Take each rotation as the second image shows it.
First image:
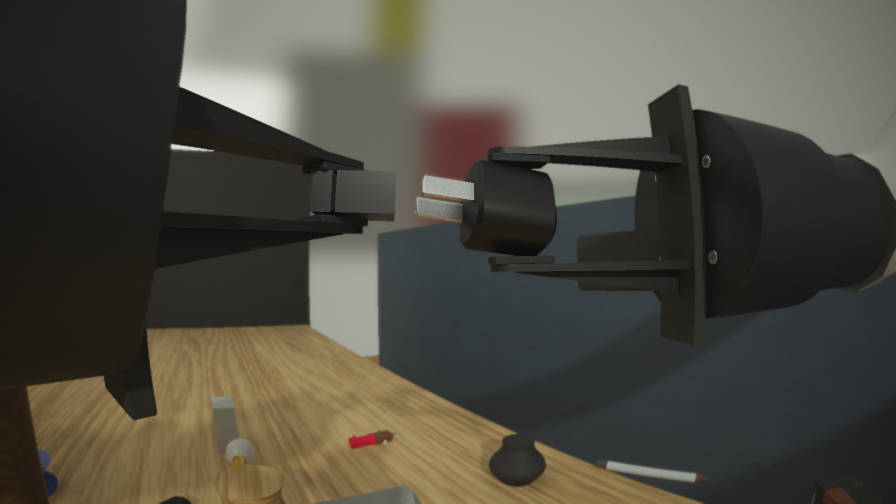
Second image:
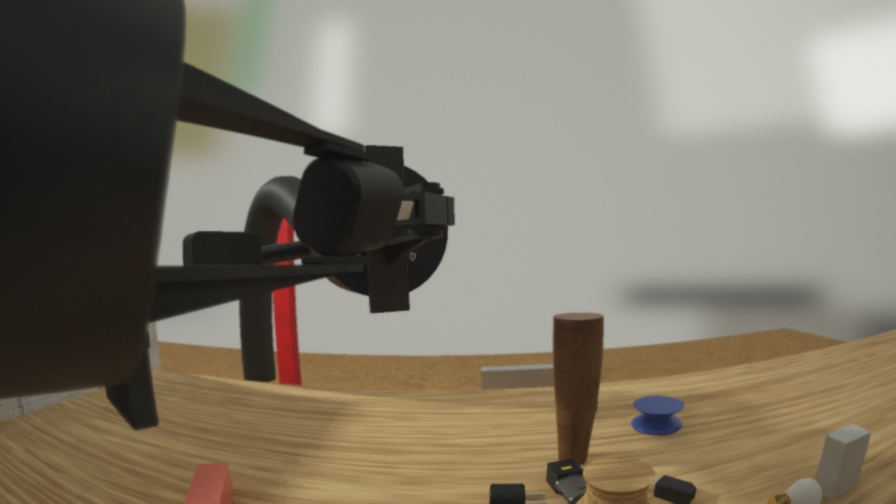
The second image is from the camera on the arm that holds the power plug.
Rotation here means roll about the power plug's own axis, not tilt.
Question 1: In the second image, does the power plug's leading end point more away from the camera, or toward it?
Away
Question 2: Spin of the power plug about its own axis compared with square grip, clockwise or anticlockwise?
Clockwise
